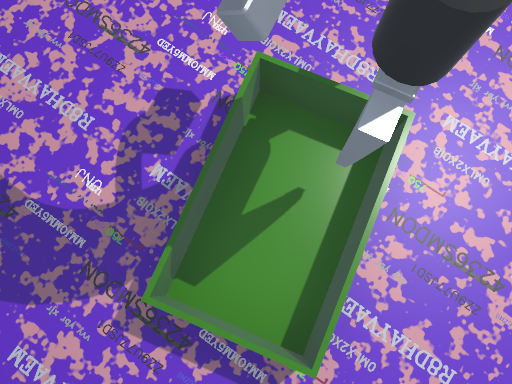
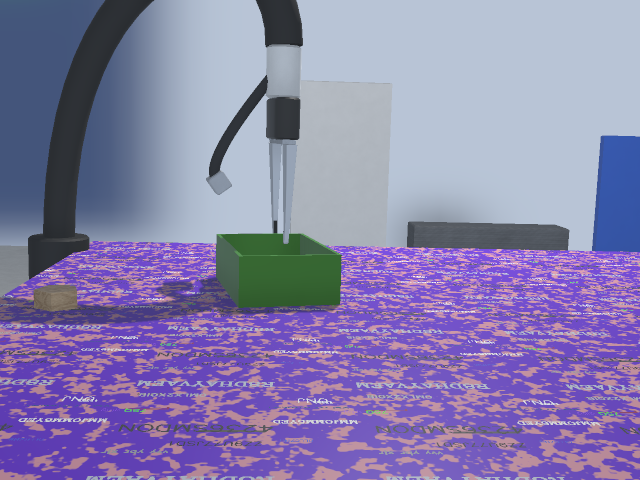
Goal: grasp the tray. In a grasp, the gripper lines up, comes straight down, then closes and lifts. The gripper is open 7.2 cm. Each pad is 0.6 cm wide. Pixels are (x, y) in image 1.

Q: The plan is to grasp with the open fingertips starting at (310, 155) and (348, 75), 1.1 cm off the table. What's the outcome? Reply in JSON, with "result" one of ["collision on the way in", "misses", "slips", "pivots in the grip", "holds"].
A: {"result": "holds"}
